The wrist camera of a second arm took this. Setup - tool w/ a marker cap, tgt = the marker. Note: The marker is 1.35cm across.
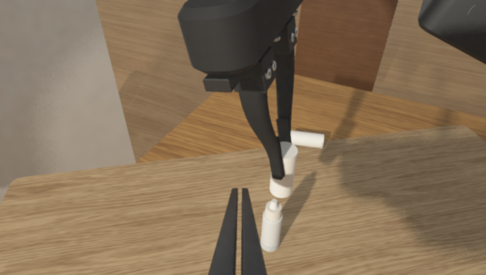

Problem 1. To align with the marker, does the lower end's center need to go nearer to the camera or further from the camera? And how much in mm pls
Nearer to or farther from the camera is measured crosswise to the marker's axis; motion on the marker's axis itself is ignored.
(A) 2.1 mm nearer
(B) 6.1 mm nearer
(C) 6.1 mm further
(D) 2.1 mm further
A
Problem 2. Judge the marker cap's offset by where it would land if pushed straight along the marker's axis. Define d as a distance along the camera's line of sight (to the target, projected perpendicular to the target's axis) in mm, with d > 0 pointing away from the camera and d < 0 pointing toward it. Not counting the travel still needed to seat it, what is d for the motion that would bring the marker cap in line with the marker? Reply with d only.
-2.1
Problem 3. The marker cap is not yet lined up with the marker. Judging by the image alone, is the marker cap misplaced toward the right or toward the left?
Toward the right
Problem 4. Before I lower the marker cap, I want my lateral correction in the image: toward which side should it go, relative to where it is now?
The left.
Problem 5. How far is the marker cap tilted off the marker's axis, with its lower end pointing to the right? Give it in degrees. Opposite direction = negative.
0.6
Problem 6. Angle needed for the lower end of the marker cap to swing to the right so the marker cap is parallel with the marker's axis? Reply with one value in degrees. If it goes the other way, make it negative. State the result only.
-0.6
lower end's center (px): (280, 189)
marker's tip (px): (274, 200)
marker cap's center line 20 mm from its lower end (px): (282, 170)
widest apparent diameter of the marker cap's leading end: 23 px
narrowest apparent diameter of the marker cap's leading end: 17 px
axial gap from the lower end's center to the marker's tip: 11.2 mm
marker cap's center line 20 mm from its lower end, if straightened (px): (283, 169)
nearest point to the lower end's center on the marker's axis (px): (275, 190)
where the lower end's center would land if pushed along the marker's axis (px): (279, 199)
